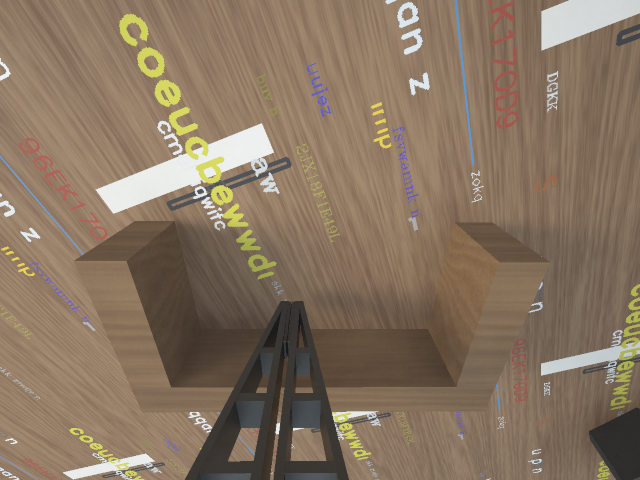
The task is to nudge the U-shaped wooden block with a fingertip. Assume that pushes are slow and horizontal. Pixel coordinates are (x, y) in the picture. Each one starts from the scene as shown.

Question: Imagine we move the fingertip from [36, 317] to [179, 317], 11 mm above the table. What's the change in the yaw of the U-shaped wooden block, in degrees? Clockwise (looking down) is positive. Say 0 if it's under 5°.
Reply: 0

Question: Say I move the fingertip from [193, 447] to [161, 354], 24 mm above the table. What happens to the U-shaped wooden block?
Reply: It slides, and turns clockwise by about 15° (seen from above).

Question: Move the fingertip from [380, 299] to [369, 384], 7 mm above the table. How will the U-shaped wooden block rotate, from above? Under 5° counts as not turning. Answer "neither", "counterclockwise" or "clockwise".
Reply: clockwise
